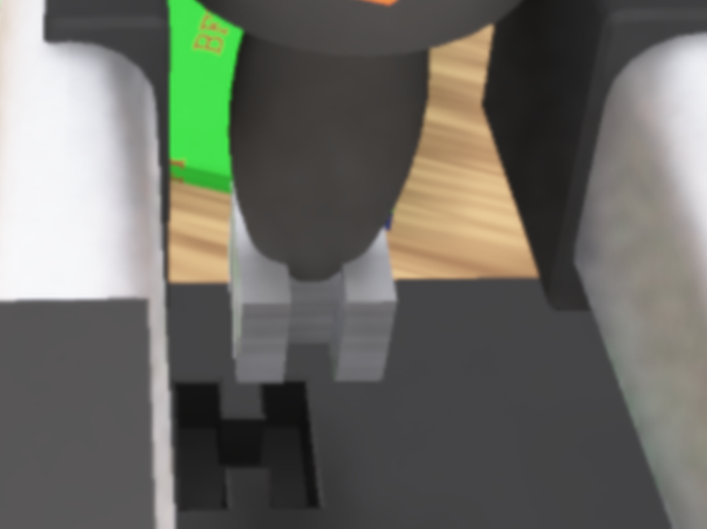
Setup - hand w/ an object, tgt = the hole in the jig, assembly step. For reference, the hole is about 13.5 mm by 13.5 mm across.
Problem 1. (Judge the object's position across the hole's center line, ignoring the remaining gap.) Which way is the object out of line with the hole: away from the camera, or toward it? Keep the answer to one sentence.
It is out of line away from the camera.

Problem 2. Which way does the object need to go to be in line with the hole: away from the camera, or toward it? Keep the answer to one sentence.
It needs to go toward the camera.

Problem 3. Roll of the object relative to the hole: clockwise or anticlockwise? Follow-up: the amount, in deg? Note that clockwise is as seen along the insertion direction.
0°

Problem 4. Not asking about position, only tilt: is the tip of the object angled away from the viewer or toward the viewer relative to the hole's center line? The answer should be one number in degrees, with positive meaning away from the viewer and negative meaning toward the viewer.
-1

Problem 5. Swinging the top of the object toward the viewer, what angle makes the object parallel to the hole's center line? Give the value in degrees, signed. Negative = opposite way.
1

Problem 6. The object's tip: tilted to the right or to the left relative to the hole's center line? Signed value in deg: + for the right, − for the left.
1

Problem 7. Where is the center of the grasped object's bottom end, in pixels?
(301, 322)

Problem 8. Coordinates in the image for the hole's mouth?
(245, 440)

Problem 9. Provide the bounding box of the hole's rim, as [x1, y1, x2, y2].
[176, 379, 318, 506]

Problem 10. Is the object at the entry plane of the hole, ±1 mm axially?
no

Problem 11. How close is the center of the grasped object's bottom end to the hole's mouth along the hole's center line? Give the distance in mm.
17 mm

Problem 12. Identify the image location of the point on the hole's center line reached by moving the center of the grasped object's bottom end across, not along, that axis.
(254, 352)

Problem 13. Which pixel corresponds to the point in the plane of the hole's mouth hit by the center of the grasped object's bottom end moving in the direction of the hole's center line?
(289, 411)
